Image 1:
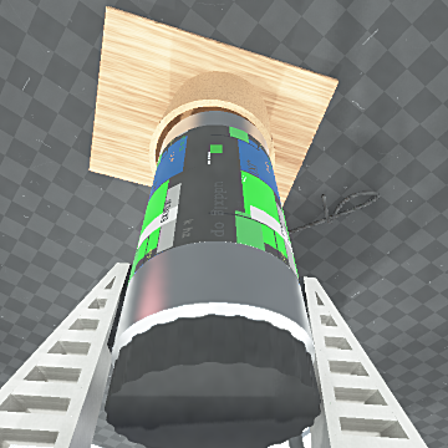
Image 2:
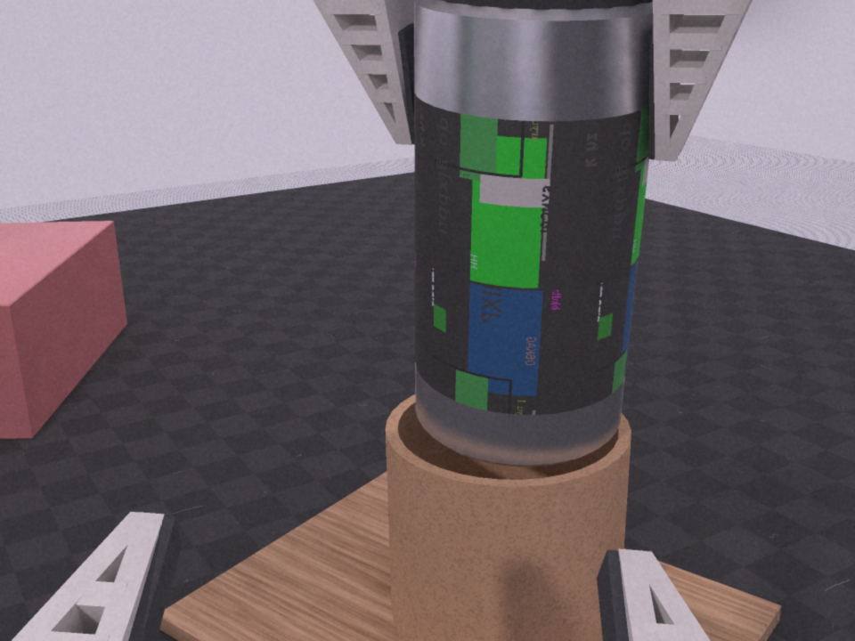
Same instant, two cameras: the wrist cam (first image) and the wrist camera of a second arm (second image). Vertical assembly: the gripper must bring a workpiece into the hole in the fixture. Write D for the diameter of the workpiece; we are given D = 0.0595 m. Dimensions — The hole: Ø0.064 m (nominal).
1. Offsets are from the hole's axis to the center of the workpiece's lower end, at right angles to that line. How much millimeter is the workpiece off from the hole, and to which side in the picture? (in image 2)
2.8 mm to the right
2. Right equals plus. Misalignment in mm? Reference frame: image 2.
2.8 mm
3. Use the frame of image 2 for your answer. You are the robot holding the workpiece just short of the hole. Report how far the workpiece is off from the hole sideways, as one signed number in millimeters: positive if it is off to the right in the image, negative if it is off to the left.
+2.8 mm
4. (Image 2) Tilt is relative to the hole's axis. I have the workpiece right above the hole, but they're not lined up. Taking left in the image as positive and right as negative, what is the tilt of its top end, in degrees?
-2°
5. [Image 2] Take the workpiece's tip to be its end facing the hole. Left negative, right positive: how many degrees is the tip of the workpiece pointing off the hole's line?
-2°
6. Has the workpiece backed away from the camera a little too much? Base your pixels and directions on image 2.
Yes
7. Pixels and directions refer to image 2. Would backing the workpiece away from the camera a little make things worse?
Yes
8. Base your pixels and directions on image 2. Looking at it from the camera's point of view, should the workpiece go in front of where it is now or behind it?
front
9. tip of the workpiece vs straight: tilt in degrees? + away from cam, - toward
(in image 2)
+6°
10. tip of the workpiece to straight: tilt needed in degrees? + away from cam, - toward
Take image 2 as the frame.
-6°
